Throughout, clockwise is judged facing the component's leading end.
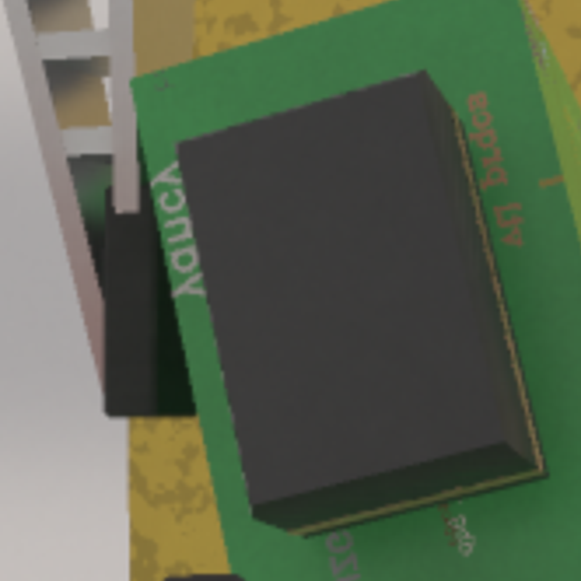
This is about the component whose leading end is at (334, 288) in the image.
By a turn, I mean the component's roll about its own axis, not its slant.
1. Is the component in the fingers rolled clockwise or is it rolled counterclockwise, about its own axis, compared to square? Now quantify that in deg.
counterclockwise, 16.0°

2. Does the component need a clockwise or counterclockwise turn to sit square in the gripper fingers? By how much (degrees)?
clockwise, 16.0°
